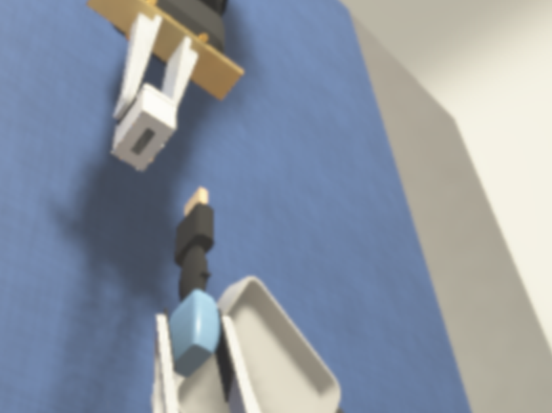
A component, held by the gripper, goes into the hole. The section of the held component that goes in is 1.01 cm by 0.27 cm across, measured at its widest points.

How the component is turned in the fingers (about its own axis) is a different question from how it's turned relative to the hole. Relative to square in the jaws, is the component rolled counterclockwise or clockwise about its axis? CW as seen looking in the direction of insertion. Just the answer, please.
Clockwise
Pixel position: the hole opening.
x=143, y=141
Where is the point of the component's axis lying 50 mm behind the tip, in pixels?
x=193, y=275
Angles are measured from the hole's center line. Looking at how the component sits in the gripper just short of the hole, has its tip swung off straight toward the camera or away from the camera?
Its tip has swung 4° away from the camera.
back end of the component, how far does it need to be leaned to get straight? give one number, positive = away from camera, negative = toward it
+4°
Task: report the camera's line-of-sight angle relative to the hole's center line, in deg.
28°
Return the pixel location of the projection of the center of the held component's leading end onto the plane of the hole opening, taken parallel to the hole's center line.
x=195, y=194
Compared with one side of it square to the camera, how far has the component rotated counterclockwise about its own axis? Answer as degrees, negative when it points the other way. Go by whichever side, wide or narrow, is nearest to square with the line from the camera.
-34
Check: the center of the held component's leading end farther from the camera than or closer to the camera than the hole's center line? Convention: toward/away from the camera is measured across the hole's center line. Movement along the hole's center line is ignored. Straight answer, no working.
Farther
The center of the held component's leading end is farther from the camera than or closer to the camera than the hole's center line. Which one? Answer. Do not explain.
Farther
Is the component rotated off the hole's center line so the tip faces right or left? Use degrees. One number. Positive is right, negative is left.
3
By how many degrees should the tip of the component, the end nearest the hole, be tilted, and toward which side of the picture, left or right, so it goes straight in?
3° to the left
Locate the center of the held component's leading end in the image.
x=195, y=198
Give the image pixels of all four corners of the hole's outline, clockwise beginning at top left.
x=147, y=126, x=156, y=132, x=139, y=156, x=129, y=150
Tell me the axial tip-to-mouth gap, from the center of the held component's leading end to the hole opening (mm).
2 mm
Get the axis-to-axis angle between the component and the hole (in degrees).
5°
